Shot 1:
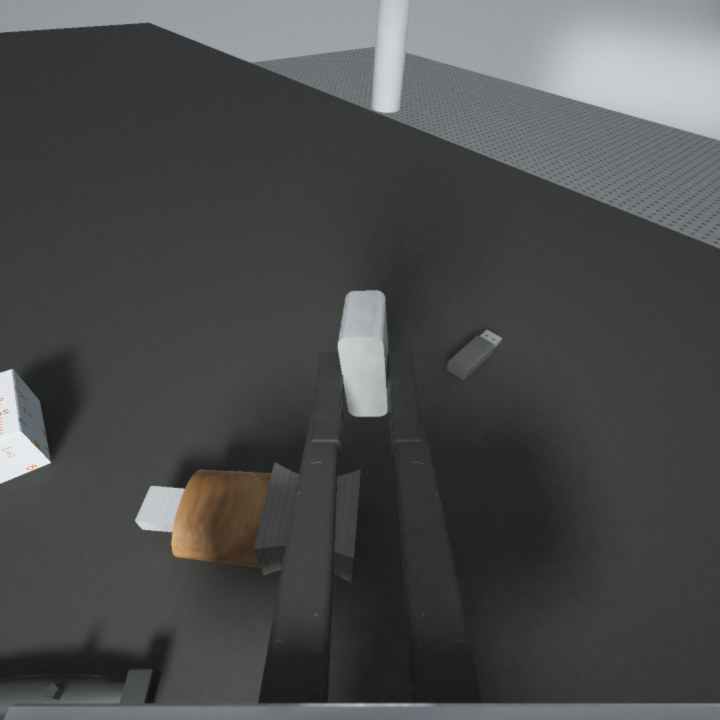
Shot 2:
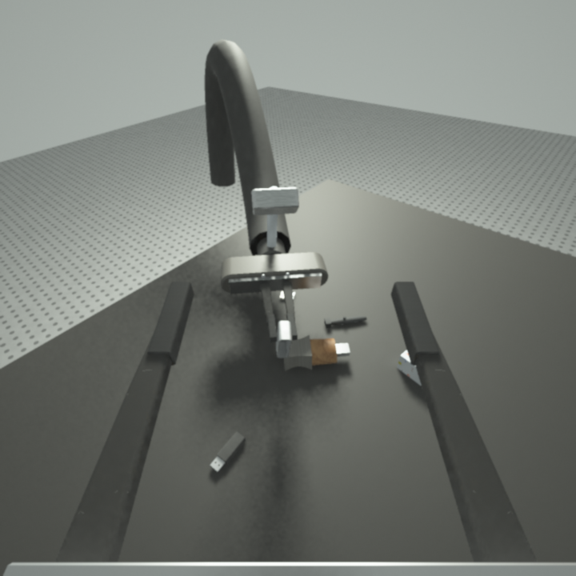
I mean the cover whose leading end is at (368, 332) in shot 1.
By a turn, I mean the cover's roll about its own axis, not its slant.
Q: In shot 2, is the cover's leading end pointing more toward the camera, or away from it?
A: Toward
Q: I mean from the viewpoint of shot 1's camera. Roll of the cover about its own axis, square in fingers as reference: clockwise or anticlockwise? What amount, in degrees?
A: 5° anticlockwise
